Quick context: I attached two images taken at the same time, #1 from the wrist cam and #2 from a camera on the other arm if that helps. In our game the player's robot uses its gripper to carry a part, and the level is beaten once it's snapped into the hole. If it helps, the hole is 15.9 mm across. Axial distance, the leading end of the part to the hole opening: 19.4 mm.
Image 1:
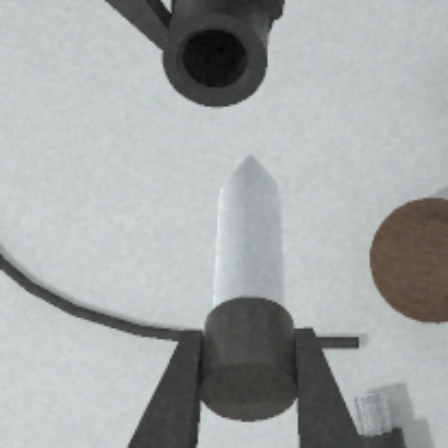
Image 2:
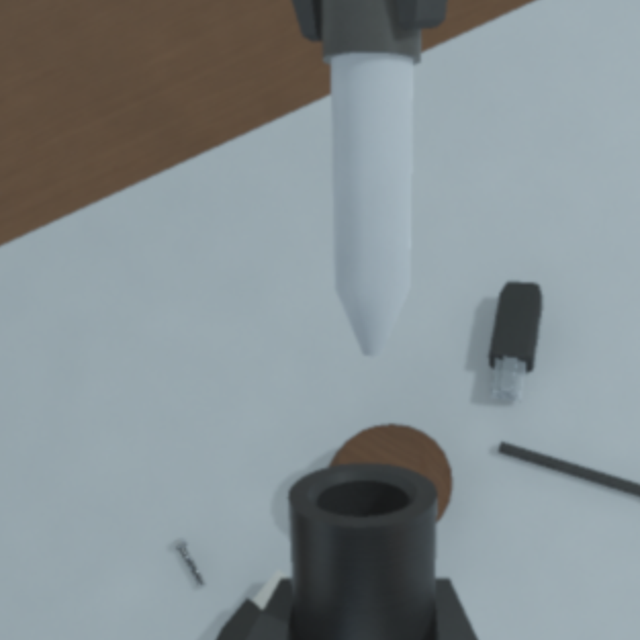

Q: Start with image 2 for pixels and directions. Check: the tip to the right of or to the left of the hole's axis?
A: right
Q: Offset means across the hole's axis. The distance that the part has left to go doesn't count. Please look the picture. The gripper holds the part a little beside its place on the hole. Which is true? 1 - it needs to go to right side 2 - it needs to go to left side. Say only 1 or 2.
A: 2
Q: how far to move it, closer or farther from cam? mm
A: closer, 18.2 mm
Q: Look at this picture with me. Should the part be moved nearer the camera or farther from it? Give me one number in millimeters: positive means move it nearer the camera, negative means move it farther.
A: +18.2 mm
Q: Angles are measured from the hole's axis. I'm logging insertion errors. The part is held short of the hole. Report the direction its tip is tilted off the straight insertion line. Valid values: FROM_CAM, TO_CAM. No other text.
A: TO_CAM
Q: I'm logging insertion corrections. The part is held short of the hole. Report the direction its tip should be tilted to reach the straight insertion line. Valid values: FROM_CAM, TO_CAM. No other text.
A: FROM_CAM
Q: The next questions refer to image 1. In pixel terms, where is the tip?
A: (250, 161)
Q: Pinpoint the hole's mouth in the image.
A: (214, 62)
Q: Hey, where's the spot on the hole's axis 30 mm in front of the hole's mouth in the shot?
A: (204, 127)
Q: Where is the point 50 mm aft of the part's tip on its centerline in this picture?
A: (249, 327)
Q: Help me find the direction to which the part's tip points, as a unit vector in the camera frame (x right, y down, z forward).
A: [-0.02, -0.61, 0.79]
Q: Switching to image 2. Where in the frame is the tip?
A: (371, 354)
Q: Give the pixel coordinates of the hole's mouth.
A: (362, 491)
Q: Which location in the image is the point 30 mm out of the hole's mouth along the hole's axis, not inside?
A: (360, 319)
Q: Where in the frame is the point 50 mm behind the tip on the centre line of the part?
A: (372, 61)
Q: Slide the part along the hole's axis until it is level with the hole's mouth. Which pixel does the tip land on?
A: (372, 451)
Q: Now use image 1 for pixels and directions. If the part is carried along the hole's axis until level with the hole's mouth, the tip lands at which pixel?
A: (253, 117)
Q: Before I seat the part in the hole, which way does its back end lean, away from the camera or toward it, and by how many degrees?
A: Away from the camera, by 3 degrees.
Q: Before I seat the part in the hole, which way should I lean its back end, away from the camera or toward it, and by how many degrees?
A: Toward the camera, by 3 degrees.
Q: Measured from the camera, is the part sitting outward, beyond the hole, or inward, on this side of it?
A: Outward
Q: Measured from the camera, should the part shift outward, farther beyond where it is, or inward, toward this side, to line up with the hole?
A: Inward
